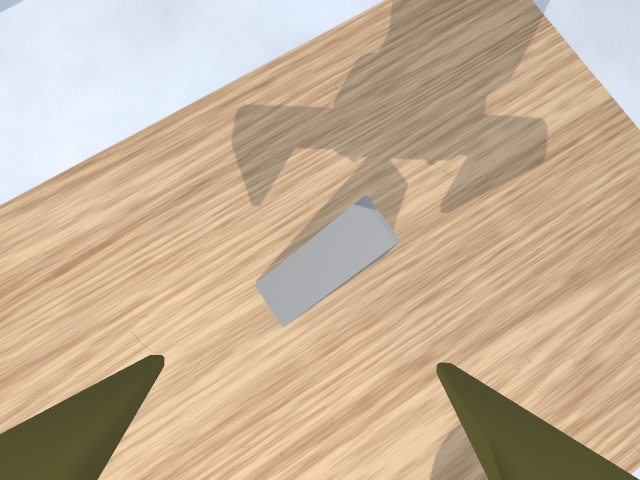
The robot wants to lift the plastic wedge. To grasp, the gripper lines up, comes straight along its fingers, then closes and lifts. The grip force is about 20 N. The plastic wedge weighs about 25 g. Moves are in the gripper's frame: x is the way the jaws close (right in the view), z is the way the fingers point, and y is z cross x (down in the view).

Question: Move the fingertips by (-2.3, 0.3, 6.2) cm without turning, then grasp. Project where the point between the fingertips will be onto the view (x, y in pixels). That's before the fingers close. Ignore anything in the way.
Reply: (253, 297)

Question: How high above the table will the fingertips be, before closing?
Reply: 1.1 cm

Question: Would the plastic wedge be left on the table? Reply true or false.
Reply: true

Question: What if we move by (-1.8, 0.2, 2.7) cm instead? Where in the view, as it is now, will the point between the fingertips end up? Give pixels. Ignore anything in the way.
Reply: (254, 329)

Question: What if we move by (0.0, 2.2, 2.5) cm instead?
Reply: (301, 384)

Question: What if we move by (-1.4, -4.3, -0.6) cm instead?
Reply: (255, 227)

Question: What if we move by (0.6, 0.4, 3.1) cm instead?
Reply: (319, 332)

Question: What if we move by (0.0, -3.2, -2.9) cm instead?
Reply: (304, 299)

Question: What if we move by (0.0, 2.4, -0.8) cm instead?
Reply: (298, 450)

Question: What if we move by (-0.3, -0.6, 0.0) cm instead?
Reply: (292, 346)
